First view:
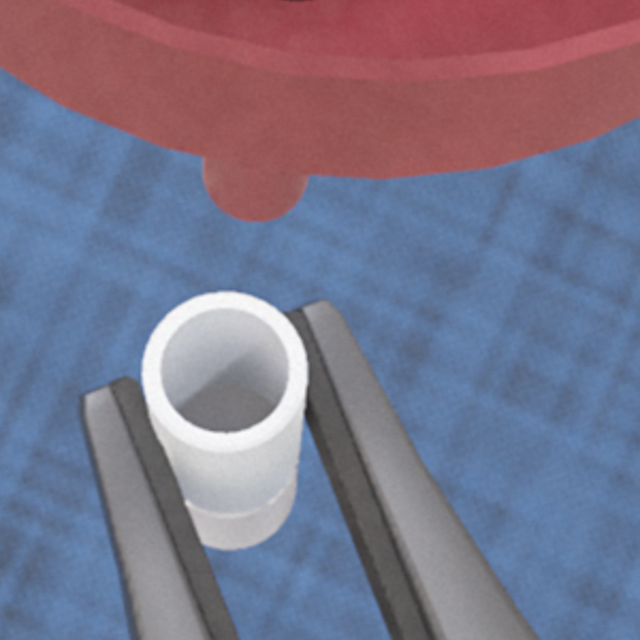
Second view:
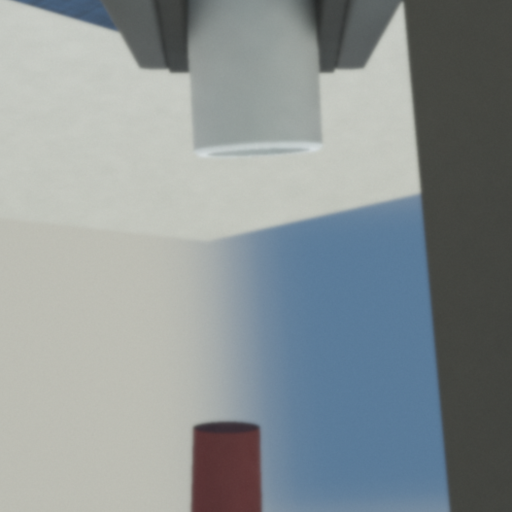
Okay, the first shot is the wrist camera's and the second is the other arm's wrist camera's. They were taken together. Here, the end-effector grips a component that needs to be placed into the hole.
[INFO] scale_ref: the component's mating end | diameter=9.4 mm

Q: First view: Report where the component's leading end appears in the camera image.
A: [255, 172]
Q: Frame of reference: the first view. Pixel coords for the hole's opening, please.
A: [224, 370]
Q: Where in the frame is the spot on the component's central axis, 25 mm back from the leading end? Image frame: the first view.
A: [278, 32]
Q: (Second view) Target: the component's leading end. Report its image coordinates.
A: [226, 427]
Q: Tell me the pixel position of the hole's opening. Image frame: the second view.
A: [258, 152]
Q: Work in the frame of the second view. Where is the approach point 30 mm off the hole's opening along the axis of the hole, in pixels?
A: [272, 437]
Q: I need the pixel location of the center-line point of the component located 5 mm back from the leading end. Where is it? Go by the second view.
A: [226, 472]
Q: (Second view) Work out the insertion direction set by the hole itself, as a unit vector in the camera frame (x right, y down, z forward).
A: [-0.05, -1.00, -0.02]
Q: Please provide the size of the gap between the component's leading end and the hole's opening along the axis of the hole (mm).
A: 29.8 mm
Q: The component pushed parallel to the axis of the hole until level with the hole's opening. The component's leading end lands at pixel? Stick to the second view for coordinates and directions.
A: [212, 157]
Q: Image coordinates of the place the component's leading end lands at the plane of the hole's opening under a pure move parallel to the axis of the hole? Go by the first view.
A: [254, 290]
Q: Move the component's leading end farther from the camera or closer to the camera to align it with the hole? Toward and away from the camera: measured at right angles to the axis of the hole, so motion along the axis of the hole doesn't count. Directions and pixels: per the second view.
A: closer
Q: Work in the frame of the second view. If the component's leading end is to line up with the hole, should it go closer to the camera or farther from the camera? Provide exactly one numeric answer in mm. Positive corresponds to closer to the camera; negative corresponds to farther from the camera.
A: 5.4
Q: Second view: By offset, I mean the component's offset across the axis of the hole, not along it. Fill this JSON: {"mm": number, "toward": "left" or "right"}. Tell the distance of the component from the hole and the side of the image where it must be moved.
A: {"mm": 4.9, "toward": "right"}
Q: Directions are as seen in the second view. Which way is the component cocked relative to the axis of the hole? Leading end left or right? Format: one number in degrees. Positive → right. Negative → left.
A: 3.0
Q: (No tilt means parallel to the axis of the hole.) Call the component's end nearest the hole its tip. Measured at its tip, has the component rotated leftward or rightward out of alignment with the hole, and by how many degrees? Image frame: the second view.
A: Rightward, 3.0°
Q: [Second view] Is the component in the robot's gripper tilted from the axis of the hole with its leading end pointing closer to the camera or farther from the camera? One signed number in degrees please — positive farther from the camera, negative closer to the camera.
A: 1.1
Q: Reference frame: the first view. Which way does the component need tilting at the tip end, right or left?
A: Right
